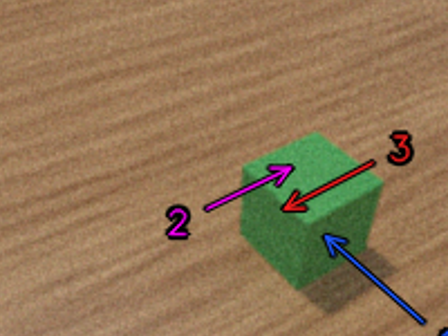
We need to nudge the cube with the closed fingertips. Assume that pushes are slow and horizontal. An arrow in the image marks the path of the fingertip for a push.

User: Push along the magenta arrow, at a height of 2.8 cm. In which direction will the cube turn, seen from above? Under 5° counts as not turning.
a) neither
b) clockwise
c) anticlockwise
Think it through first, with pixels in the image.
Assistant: The push goes from (206, 208) to (290, 168).
In the image, it goes mostly right.
The center of mass is at (306, 210). Projected to the push's height, it's at (310, 187).
The push's line passes above the center of mass.
Pushing right, above the center of mass, turns it clockwise.
Answer: b
